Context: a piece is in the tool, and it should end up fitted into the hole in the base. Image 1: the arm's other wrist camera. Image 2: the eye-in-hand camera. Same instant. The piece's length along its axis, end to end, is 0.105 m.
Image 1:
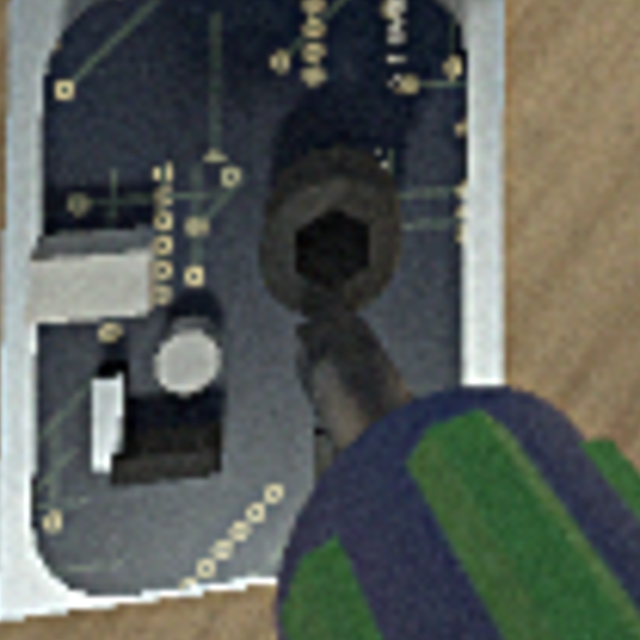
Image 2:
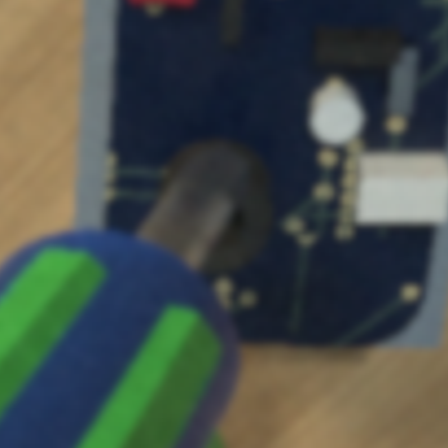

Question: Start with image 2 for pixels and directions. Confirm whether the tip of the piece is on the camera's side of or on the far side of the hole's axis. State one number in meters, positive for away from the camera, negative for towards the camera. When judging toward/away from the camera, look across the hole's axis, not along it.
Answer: -0.008
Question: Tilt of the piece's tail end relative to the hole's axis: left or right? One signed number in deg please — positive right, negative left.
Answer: -13
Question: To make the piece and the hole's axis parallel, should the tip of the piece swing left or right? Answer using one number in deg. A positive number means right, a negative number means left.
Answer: -13
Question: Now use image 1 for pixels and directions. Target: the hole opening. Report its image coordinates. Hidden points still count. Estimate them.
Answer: [332, 248]
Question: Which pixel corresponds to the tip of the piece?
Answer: [328, 340]
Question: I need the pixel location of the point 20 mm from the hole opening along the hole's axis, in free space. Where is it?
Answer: [329, 332]
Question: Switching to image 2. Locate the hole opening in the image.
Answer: [213, 225]
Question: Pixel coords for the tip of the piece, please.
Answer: [220, 172]
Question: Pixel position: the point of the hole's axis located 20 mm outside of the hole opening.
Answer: [206, 311]
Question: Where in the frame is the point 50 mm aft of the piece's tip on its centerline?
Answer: [70, 400]
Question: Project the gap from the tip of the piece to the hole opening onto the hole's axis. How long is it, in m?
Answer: 0.002 m
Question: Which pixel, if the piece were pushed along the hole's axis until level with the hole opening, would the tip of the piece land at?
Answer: [220, 166]
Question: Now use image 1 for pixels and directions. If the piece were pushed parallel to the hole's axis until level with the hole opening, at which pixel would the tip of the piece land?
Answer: [328, 333]
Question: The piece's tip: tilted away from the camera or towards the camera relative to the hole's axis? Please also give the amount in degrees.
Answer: 0°
